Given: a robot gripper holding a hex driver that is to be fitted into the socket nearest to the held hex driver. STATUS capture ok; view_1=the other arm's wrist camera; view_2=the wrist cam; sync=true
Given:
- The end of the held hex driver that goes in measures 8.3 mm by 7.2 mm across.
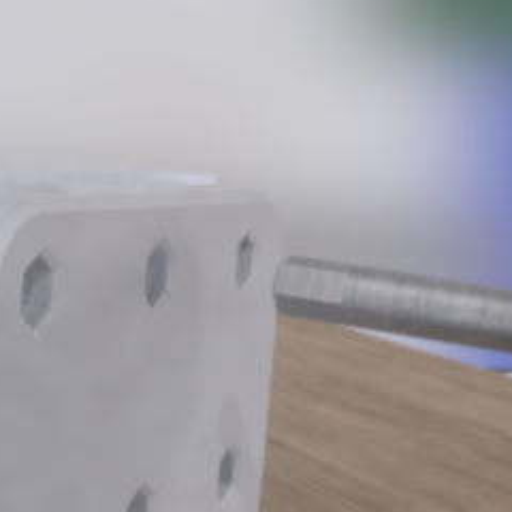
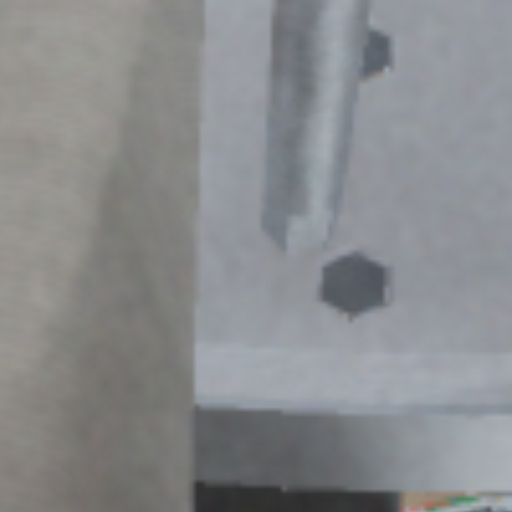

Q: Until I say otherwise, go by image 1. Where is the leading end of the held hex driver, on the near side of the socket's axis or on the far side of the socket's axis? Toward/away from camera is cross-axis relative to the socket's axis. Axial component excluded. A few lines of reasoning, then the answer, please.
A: Image 1: tip at [282, 284], socket at [160, 275]
Image 2: tip at [300, 225], socket at [354, 281]
Let g be the gap along the axis, d the offset away from image 1's camera, and s the offset downward in image 1
s ≈ -0.7 mm
In image 1 it looks 16.2 mm out along the axis: 0.92 g + 0.39 d = 16.2
In image 2 it looks -6.3 mm across the axis (right is positive): -1.0 d + 0.06 s = -6.3
Solving: g = 15.0 mm, d = 6.3 mm
Answer: far side
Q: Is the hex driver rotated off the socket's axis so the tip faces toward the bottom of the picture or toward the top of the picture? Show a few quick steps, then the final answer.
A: Tip at [282, 284]
20 mm back along its center line: [422, 307]
If it were straight, that would be at [424, 301]
The difference has a component of 6.1 px toward the bottom of the picture
At about 7.51 px/mm, that's 6.1 / 7.51 = 0.8 mm
Its back end leans asin(0.8 / 20) = 2° that way, so its tip points toward the top of the picture
Answer: up
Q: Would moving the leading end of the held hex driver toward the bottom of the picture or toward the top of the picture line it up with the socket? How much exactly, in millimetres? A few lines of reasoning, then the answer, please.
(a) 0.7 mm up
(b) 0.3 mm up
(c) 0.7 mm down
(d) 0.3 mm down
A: Tip at [282, 284], socket at [160, 275]
Gap along the axis ≈ 14.9 mm
Pushed straight in, it lands at [179, 271]
Its miss has a component of 5.4 px toward the top of the picture
Scale that way ≈ 7.38 px/mm
Offset = 5.4 / 7.38 = 0.7 mm
Answer: c
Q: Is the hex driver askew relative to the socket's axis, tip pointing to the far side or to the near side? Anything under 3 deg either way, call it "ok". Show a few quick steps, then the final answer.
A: If it were straight, the hex driver would be seen about 71° from end-on
It's seen about 69° from end-on
Its back end leans 71 - 69 = 2° to the near side, so its tip points to the far side
Answer: ok
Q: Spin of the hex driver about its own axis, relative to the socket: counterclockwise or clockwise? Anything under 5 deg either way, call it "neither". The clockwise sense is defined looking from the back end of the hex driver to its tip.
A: clockwise
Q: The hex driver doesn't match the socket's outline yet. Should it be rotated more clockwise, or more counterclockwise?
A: It should be rotated more counterclockwise.
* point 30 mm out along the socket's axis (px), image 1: [376, 300]
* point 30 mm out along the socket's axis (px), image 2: [365, 164]
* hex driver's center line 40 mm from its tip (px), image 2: [320, 16]
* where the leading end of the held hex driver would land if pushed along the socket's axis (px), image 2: [299, 279]
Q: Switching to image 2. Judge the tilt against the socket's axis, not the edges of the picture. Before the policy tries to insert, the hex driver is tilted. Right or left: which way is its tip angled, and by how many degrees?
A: Left, 2 degrees
